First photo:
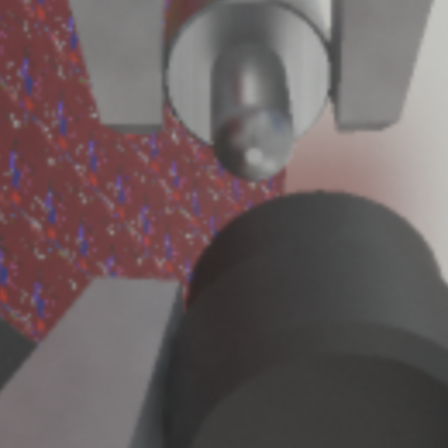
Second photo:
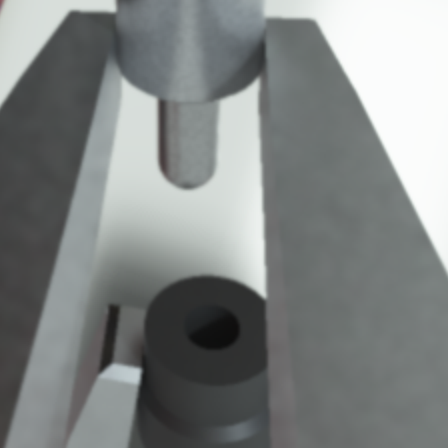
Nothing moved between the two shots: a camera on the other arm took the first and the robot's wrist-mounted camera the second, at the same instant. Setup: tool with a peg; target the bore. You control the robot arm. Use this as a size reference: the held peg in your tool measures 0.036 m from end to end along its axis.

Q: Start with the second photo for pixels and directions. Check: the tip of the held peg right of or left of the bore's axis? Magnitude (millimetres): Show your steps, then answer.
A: Leading end at (187, 181), bore at (211, 326)
Gap along the axis ≈ 29.2 mm
Pushed straight in, it lands at (185, 324)
Its miss has a component of 26.4 px left
Scale that way ≈ 6.37 px/mm
Offset = 26.4 / 6.37 = 4.1 mm
Answer: 4.1 mm left

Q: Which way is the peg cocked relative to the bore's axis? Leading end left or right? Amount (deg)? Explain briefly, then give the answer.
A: Leading end at (187, 181)
20 mm back along its center line: (189, 64)
If it were straight, that would be at (189, 64)
The difference has a component of 0.0 px left
At about 7.57 px/mm, that's 0.0 / 7.57 = 0.0 mm
Its back end leans asin(0.0 / 20) = 0° that way
Answer: 0°

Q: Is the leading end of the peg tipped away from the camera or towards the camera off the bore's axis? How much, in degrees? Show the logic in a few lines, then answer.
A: If it were straight, the peg would be seen about 49° from end-on
It's seen about 49° from end-on
Its back end leans 49 - 49 = 0°
Answer: 0°

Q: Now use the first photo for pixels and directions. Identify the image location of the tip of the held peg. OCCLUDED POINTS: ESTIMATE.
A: (254, 156)

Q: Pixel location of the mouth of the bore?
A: (315, 306)

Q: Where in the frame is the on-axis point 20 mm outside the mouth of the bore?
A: (301, 197)

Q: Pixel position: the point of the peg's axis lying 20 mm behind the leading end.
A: (248, 79)

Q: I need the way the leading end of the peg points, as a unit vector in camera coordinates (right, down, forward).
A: [0.00, 0.49, -0.87]

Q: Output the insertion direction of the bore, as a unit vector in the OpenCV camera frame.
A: [0.00, 0.49, -0.87]

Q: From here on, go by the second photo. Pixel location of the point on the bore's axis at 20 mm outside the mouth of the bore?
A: (215, 231)

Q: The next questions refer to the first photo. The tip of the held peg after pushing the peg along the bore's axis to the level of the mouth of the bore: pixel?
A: (265, 306)

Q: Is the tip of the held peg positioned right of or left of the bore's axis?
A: left
